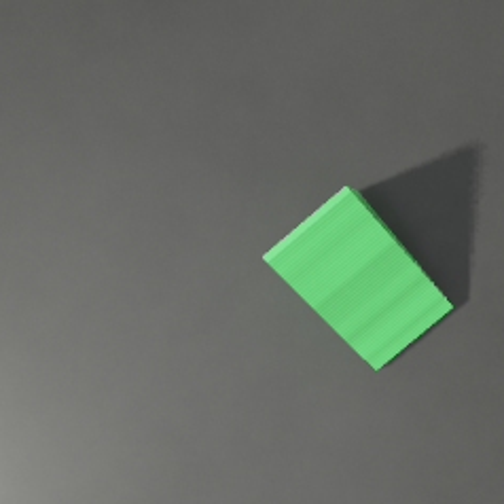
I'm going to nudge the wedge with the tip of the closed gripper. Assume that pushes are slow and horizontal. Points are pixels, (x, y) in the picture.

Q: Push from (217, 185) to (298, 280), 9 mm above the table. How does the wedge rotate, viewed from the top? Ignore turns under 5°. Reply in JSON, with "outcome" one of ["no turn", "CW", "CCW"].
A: {"outcome": "CCW"}
